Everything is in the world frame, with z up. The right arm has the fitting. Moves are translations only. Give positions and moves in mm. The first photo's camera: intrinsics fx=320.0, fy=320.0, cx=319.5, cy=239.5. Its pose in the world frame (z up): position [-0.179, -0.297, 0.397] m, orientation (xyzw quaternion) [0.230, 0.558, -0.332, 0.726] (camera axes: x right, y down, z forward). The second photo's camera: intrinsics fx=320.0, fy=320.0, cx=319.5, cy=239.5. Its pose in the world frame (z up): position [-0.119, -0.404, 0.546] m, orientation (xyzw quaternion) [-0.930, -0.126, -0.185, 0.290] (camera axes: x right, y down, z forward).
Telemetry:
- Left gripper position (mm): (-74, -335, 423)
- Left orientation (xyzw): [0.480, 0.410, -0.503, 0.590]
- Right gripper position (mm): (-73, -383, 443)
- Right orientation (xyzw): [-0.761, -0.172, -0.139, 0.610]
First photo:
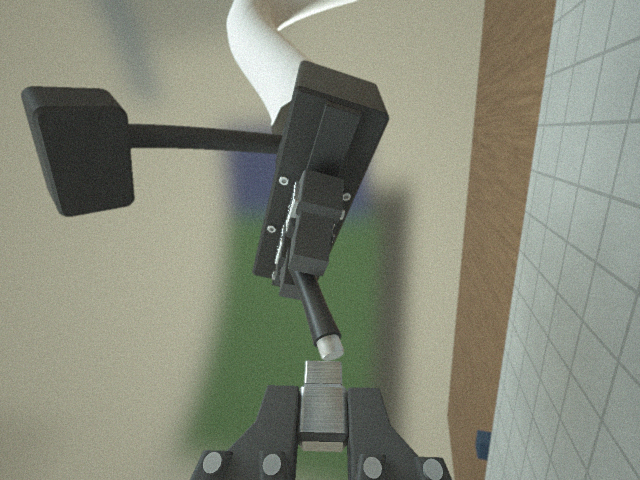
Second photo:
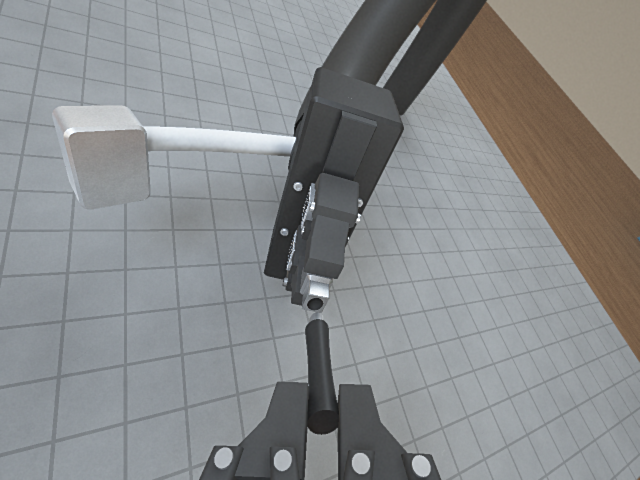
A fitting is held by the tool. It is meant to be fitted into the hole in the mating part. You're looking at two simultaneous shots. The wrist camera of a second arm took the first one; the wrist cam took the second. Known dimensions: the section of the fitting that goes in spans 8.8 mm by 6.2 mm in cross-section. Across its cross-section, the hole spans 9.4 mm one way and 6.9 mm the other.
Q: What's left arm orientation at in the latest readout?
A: [0.480, 0.410, -0.503, 0.590]
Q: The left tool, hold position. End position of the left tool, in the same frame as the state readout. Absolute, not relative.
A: (-74, -335, 423)
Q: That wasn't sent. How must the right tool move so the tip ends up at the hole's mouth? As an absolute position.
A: (-75, -377, 445)
